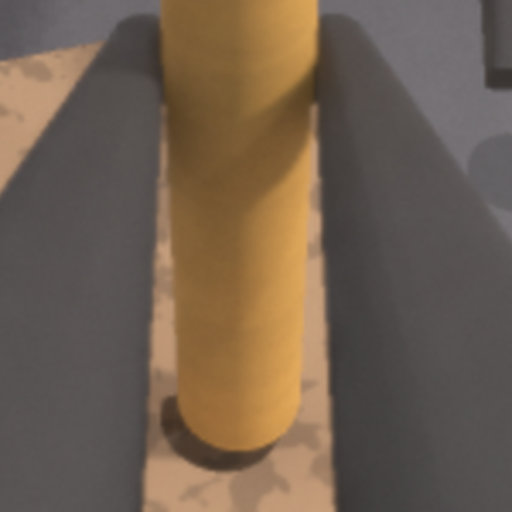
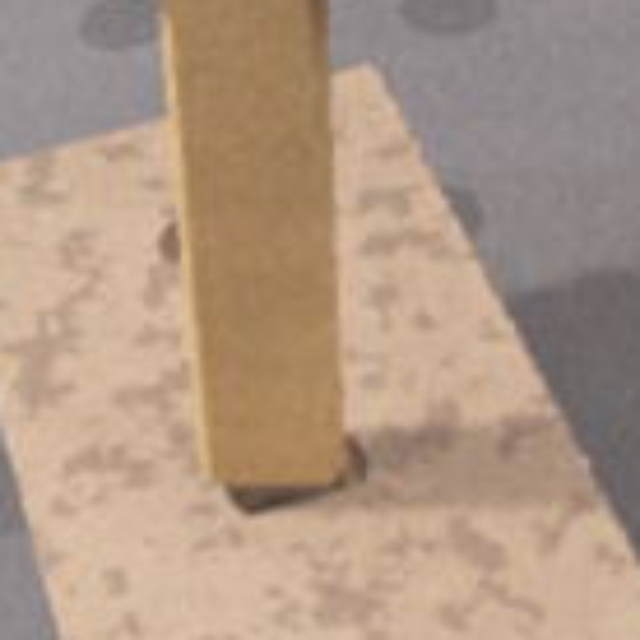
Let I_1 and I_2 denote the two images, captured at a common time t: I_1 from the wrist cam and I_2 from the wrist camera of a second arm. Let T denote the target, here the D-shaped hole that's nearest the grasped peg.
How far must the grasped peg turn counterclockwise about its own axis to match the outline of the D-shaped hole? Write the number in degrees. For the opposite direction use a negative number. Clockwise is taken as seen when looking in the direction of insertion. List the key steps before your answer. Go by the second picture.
Across its tip, its midline runs from (201, 454) to (344, 455)
Matched to the D-shaped hole, that would run from (203, 470) to (342, 439)
So it's rolled about 19° clockwise
So: 19
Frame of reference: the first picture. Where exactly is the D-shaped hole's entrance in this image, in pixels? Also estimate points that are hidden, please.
(221, 416)
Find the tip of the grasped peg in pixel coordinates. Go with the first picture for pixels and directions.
(238, 394)
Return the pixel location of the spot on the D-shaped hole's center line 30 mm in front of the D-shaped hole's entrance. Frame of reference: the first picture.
(251, 231)
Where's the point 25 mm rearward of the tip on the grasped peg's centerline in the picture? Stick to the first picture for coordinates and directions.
(238, 245)
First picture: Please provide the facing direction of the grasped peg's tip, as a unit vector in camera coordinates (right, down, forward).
[0.00, 0.65, 0.76]
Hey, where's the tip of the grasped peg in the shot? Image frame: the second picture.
(273, 454)
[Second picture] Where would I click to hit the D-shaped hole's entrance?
(295, 472)
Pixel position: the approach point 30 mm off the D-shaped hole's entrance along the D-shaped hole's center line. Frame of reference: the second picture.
(240, 175)
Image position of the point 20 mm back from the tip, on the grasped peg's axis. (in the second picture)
(259, 255)
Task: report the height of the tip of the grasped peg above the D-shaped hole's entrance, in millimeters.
2.8
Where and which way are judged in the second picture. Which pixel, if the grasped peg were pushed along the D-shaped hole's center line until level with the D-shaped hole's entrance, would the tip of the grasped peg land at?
(277, 479)
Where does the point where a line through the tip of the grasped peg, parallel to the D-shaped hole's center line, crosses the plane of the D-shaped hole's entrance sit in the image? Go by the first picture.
(236, 410)
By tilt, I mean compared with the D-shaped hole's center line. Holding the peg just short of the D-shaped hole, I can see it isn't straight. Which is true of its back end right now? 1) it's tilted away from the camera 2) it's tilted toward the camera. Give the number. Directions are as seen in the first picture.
2
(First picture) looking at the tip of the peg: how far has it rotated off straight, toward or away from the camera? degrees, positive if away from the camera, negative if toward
+2°
